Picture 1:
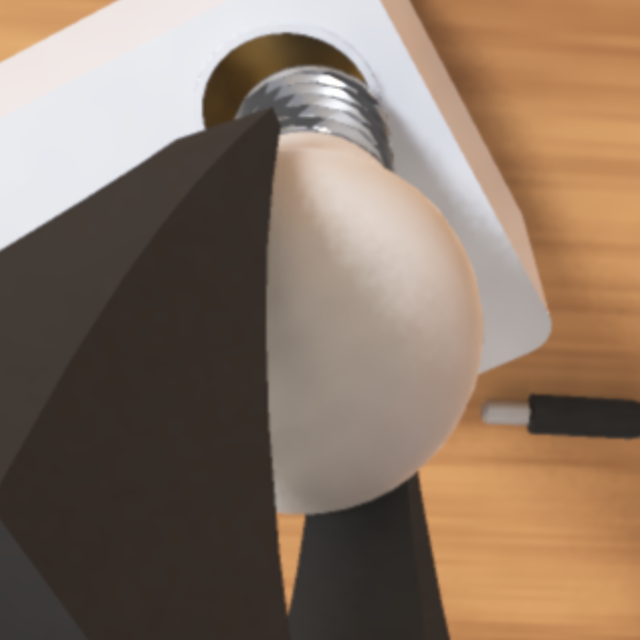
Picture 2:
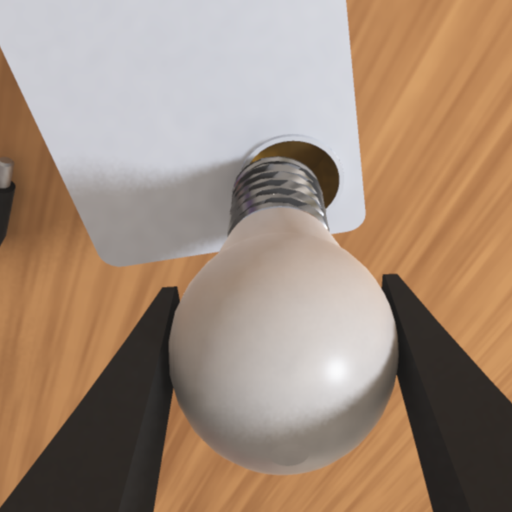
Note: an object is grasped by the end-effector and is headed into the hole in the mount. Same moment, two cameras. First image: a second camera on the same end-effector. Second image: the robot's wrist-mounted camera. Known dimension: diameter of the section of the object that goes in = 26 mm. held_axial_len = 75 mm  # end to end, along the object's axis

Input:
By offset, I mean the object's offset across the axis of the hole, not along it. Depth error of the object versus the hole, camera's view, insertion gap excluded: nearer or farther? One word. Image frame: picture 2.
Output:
farther
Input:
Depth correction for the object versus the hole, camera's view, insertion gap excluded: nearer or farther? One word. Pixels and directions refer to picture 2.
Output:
nearer
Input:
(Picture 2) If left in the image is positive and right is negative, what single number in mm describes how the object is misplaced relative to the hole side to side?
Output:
+4.6 mm
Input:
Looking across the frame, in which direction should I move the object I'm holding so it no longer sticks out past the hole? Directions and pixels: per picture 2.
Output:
To the right.
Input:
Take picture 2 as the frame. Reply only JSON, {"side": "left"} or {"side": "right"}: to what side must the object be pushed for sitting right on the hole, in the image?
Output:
{"side": "right"}
